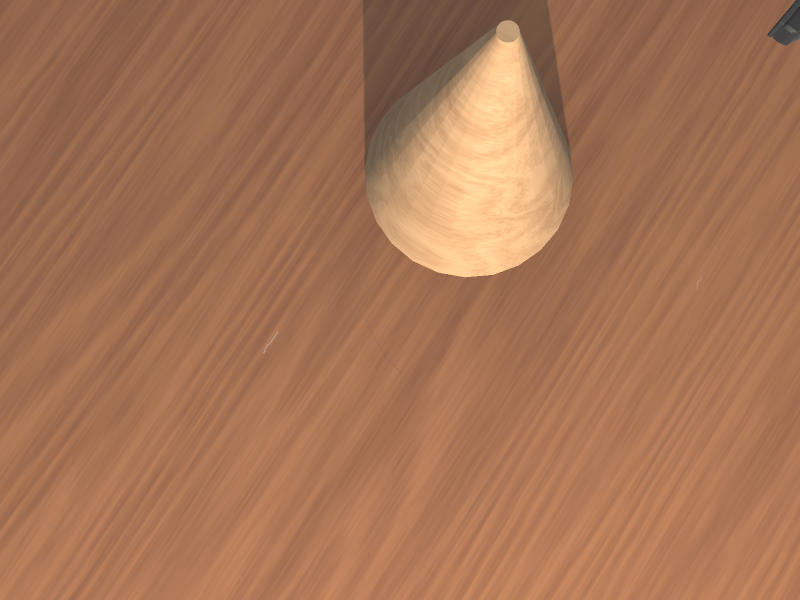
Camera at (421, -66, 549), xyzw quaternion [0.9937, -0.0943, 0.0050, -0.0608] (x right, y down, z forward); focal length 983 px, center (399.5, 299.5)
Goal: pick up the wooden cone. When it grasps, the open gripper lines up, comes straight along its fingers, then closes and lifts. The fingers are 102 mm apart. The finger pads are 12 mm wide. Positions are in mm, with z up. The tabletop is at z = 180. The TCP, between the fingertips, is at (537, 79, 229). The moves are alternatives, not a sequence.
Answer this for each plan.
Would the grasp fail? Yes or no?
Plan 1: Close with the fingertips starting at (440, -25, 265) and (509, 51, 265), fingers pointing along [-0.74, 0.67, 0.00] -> Yes
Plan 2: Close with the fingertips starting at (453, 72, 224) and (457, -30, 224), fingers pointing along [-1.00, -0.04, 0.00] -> No
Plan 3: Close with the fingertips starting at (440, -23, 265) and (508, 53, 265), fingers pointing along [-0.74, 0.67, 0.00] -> Yes
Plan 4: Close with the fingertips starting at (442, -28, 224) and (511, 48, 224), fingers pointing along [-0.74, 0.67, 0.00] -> Yes
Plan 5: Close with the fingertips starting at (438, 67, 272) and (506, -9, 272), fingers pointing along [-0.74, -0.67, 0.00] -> Yes
